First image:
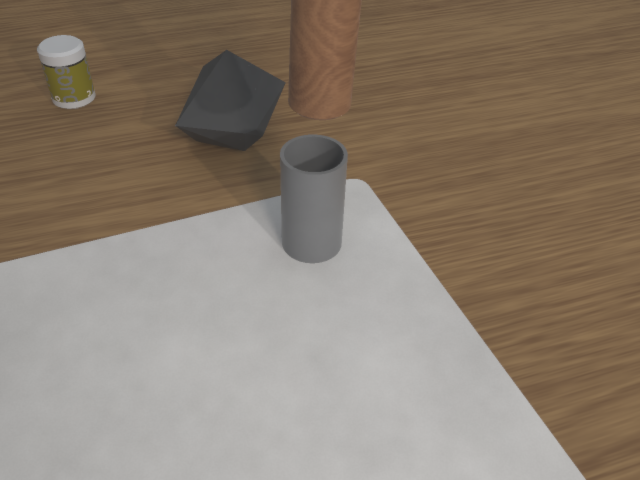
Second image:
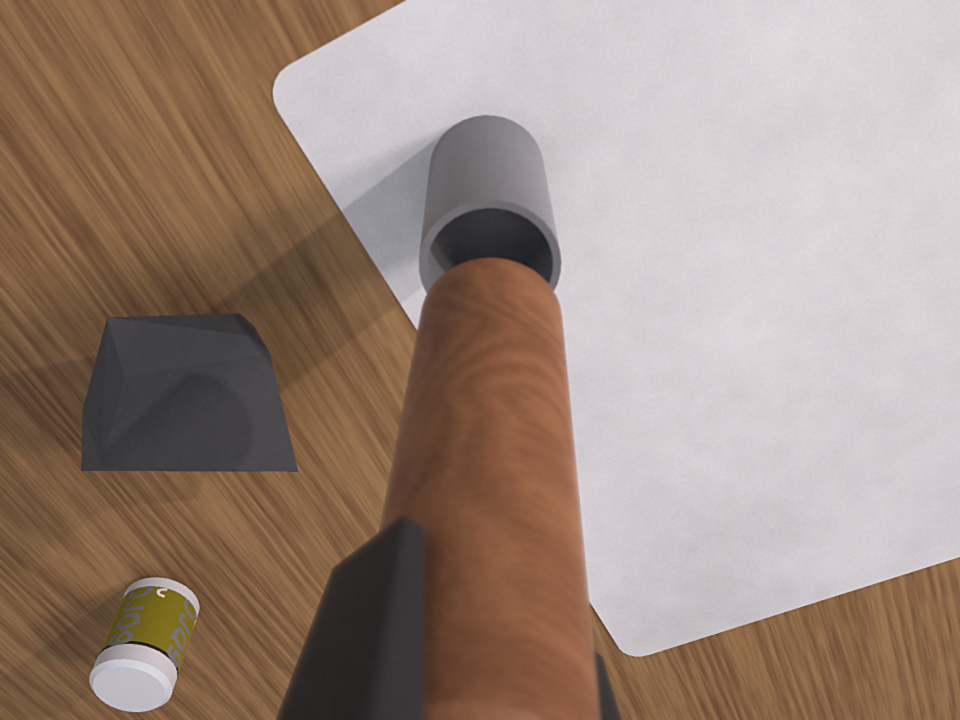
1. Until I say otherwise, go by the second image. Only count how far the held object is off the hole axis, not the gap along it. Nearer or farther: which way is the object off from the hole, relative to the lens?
Nearer

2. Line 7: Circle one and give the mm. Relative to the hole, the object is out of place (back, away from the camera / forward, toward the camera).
Forward, toward the camera, 2.2 mm

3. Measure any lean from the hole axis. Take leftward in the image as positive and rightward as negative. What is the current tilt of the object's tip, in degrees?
-2.3°

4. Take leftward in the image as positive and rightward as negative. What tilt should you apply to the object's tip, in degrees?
2.3°

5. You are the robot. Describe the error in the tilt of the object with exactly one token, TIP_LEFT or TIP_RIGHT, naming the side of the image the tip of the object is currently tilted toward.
TIP_RIGHT

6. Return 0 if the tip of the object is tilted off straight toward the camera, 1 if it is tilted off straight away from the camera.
1

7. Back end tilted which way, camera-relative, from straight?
Toward the camera.
